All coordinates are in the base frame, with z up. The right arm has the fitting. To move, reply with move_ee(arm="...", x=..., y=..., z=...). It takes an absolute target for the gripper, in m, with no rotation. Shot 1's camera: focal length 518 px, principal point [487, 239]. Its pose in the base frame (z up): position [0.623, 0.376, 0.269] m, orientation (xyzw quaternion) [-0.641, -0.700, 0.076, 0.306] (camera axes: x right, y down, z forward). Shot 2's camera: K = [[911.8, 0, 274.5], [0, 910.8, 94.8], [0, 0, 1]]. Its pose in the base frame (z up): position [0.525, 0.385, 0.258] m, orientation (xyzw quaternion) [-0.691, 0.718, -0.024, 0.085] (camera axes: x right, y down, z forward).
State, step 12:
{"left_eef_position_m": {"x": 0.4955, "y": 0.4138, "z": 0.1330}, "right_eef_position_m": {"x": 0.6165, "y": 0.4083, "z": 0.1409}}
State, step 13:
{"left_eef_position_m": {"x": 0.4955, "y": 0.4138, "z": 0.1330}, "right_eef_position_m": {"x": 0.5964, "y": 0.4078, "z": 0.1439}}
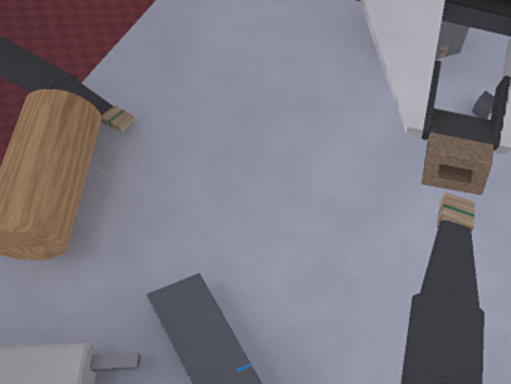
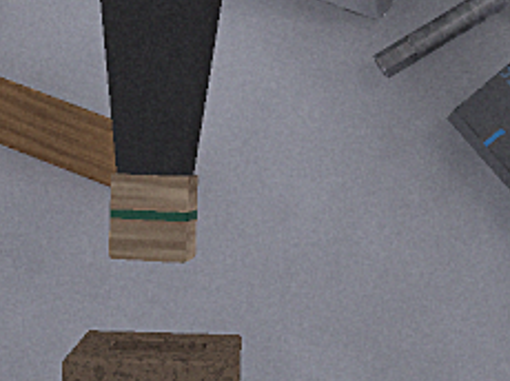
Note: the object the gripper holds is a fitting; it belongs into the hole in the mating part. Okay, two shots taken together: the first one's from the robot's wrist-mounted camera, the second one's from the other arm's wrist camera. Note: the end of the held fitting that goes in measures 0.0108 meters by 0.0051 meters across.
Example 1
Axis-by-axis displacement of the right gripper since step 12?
{"x": -0.0201, "y": -0.0005, "z": 0.0030}
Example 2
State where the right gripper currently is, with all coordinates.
{"x": 0.5964, "y": 0.4078, "z": 0.1439}
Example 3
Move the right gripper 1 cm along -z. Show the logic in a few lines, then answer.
Now at {"x": 0.5964, "y": 0.4078, "z": 0.1439}
Move by {"x": 0.0000, "y": 0.0000, "z": -0.0100}
x: 0.5964 + 0.0000 = 0.5964
y: 0.4078 + 0.0000 = 0.4078
z: 0.1439 - 0.0100 = 0.1339
=> move_ee(arm="right", x=0.5964, y=0.4078, z=0.1339)
